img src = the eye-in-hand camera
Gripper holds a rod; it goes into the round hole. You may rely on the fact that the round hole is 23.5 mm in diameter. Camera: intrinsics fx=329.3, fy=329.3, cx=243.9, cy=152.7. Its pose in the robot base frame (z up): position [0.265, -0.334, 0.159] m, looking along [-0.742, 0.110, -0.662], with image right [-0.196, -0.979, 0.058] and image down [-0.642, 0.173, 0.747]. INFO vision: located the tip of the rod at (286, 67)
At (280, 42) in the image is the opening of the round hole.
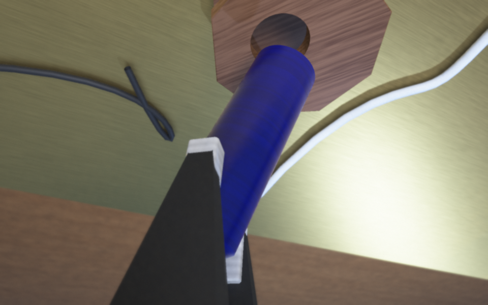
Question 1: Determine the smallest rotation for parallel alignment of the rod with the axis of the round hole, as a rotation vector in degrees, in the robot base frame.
[29, 4, 0]
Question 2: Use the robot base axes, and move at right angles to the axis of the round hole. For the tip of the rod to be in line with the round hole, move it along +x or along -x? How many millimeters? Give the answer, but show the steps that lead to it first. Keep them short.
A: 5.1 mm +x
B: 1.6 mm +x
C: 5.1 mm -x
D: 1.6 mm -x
Move right ≈ 0.0 mm, along [0.10, -0.99, 0.00]
Move to the far side ≈ -1.6 mm, along [-0.99, -0.10, 0.00]
x: 0.0 × 0.1 + -1.6 × -0.99 = 1.6 mm
Final answer: B
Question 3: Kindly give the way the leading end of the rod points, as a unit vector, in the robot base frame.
[0.07, -0.49, -0.87]
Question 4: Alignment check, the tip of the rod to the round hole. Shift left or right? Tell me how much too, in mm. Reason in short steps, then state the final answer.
Leading end at (286, 67), round hole at (280, 42)
Gap along the axis ≈ 14.9 mm
Pushed straight in, it lands at (281, 46)
Its miss has a component of 0.1 px right
Scale that way ≈ 2.59 px/mm
Offset = 0.1 / 2.59 = 0.0 mm
Final answer: 0.0 mm
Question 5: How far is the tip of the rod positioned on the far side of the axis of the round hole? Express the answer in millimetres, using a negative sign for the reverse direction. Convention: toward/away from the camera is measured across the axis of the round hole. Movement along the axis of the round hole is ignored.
+1.6
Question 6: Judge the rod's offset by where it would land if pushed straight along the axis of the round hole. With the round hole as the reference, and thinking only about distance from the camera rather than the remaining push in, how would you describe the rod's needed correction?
Closer to the camera
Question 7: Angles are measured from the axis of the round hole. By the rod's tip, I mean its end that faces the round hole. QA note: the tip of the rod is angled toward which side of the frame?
Right
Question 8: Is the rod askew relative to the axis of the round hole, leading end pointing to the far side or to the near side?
Near side
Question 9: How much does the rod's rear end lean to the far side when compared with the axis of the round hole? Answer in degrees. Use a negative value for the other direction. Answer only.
+2
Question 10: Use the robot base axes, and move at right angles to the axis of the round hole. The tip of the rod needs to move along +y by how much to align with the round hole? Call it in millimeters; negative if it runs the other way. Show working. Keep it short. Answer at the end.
Move right ≈ 0.0 mm, along [0.10, -0.99, 0.00]
Move to the far side ≈ -1.6 mm, along [-0.99, -0.10, 0.00]
y: 0.0 × -0.99 + -1.6 × -0.1 = 0.2 mm
Final answer: +0.2
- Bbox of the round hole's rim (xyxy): [250, 13, 310, 68]
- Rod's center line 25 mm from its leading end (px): (259, 117)
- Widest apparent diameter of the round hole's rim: 61 px
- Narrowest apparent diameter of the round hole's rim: 53 px
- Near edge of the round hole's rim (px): (273, 14)
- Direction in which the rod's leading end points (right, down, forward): [0.41, -0.78, 0.47]
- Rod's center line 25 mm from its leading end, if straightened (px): (297, 113)
